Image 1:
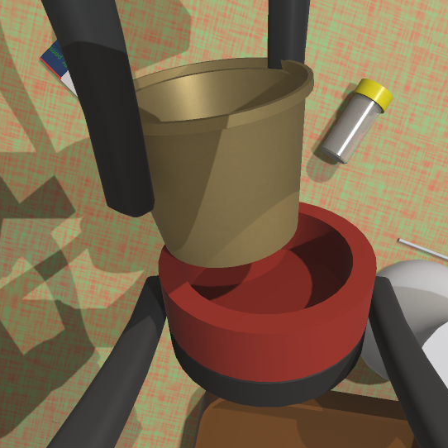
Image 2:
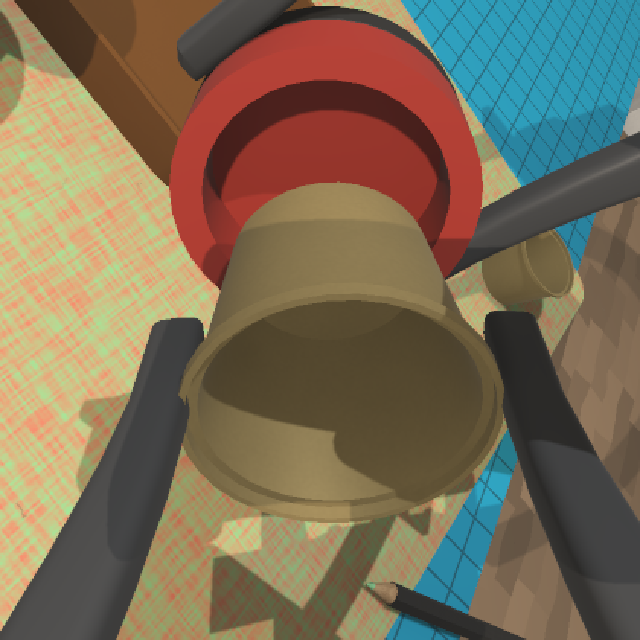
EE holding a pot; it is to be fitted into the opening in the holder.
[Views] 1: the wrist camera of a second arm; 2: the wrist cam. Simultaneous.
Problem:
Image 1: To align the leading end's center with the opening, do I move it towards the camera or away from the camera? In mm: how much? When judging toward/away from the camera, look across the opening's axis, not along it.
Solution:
towards, 6.5 mm
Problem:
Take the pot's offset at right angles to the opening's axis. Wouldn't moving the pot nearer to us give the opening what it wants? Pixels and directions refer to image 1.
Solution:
Yes
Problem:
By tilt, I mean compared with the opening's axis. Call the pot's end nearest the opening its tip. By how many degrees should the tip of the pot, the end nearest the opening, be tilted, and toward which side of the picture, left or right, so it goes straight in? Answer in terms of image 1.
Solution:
6° to the left
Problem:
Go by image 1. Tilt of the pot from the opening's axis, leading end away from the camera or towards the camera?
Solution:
towards
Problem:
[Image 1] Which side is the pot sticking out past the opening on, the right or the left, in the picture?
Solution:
left
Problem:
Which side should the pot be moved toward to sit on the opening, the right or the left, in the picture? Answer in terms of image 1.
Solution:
right
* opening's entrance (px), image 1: [266, 253]
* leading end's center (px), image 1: [230, 226]
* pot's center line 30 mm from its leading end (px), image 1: [208, 103]
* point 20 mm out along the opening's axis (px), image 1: [266, 177]
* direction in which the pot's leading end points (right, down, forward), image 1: [0.12, 0.82, 0.56]
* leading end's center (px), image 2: [330, 266]
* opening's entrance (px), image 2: [325, 199]
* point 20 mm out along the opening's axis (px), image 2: [325, 264]
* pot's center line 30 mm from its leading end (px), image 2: [340, 400]
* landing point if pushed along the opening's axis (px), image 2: [330, 255]
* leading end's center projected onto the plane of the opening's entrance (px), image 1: [231, 238]
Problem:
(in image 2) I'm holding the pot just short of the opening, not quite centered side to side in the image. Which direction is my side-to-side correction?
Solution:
Leftward.
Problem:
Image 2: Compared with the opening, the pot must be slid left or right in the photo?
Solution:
Left
